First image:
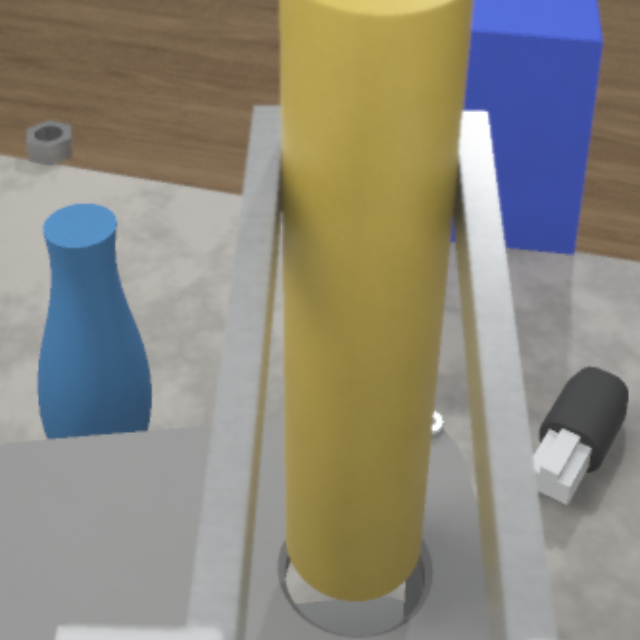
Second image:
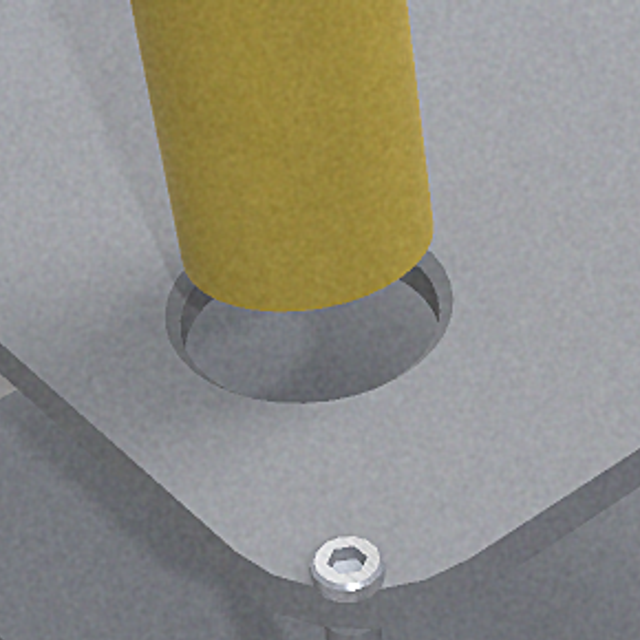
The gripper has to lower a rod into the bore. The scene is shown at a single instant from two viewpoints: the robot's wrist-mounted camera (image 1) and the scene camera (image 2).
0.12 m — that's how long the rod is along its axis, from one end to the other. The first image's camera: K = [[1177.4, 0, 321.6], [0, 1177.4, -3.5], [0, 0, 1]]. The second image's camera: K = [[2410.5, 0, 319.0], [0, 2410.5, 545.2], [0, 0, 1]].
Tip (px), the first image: (353, 535)
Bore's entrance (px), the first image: (355, 566)
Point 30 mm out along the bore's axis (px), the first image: (360, 444)
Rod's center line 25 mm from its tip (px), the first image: (357, 447)
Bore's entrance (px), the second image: (308, 305)
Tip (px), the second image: (307, 238)
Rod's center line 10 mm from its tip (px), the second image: (292, 147)
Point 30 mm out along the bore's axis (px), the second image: (283, 44)
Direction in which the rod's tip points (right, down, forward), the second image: [0.13, 0.76, 0.63]
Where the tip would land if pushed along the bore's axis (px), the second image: (313, 302)
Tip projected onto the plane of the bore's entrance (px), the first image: (352, 566)
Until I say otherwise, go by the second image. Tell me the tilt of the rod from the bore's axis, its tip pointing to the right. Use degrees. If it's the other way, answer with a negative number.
3
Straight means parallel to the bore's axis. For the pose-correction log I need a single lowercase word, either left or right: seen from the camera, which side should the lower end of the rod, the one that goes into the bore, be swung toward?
left
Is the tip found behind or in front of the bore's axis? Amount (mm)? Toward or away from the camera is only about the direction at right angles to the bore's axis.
0 mm
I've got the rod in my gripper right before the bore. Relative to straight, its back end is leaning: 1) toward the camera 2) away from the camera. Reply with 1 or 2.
2
